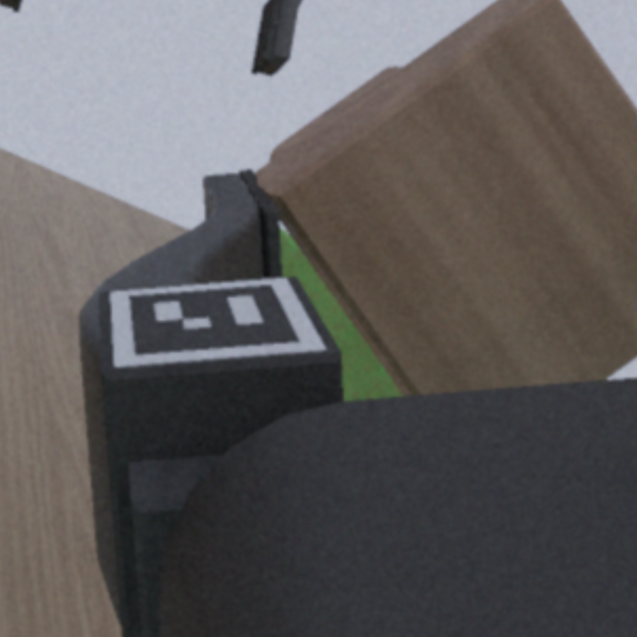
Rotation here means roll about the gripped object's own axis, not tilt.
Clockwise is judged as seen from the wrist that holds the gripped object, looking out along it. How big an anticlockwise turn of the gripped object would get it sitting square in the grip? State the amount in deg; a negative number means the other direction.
-31
